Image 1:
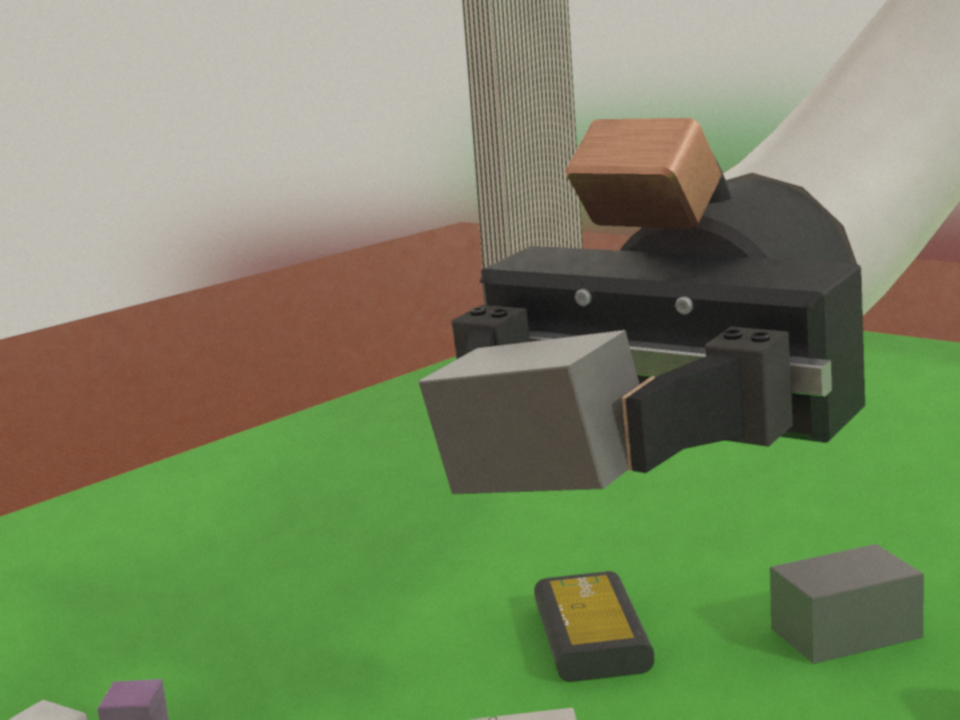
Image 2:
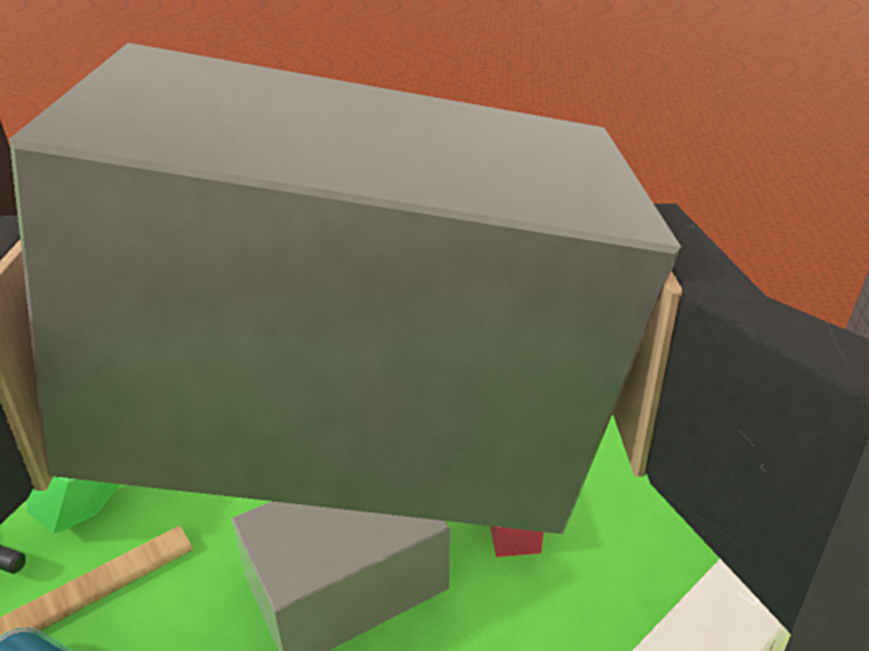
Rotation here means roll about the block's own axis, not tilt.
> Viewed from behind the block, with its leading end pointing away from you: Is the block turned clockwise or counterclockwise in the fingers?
clockwise

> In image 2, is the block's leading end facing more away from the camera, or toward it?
away

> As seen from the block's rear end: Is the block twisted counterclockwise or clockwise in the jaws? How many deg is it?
clockwise, 11°

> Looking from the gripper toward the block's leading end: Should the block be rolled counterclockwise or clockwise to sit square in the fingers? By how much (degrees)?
counterclockwise, 11°
